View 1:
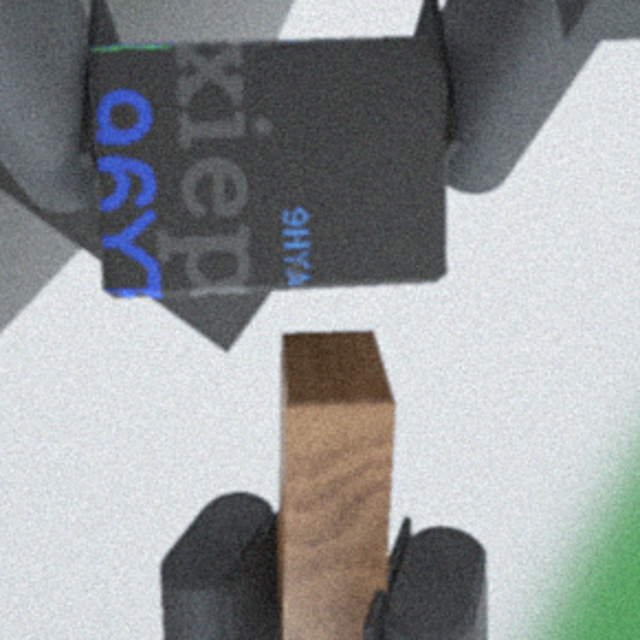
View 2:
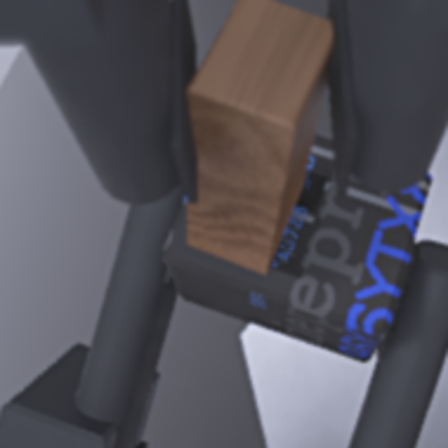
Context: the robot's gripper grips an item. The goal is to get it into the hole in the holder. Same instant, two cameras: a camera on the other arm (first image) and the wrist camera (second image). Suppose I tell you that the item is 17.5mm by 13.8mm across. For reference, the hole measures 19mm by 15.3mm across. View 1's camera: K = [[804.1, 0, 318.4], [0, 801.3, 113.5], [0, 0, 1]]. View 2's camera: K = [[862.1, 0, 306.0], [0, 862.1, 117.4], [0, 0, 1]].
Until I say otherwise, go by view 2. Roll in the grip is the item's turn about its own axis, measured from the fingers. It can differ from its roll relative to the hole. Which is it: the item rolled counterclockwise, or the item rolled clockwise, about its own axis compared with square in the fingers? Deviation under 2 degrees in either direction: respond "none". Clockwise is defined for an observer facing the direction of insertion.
clockwise
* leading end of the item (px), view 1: (334, 362)
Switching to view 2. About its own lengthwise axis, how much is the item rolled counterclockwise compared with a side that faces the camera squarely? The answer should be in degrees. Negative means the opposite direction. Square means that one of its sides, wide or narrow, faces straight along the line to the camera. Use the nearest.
-15
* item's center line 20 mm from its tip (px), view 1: (330, 487)
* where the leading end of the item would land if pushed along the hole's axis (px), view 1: (331, 270)
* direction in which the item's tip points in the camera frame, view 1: [0.02, -0.96, -0.26]
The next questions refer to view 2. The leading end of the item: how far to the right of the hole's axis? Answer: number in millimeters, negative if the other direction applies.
-5
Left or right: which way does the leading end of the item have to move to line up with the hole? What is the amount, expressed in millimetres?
5 mm right
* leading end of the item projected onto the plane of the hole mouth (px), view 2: (248, 238)
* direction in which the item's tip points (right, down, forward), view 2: [-0.12, 0.54, 0.83]
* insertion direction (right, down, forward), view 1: [-0.03, -0.99, -0.11]
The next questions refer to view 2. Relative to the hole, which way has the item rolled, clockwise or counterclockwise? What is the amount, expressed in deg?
2 degrees clockwise
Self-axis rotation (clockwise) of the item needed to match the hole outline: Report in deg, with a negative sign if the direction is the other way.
-2
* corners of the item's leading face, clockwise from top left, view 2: (229, 163), (299, 189), (264, 272), (190, 244)
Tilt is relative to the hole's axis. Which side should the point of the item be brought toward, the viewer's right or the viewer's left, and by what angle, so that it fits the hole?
The viewer's right, 6°
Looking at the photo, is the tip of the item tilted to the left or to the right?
To the left.
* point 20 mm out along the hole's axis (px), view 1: (316, 390)
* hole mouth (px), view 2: (273, 207)
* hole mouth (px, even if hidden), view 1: (312, 255)
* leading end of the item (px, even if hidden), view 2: (246, 216)
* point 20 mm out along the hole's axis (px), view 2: (272, 167)
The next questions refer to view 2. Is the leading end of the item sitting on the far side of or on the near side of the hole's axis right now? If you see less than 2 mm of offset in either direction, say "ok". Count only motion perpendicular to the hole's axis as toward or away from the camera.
near side
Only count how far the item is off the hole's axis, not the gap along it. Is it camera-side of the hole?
Yes.
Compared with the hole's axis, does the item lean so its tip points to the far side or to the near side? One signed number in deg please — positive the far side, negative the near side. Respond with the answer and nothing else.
-8
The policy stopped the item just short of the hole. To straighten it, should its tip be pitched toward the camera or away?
Its tip should be pitched away from the camera.
